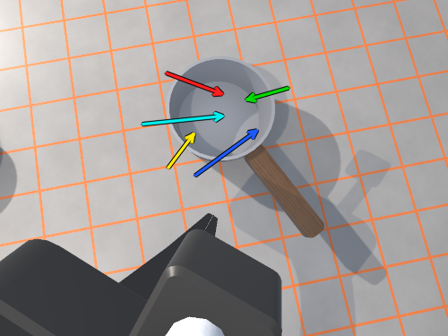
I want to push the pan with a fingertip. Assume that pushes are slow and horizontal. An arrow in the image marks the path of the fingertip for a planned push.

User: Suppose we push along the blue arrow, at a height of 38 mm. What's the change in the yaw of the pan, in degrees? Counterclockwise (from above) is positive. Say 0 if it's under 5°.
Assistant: 35
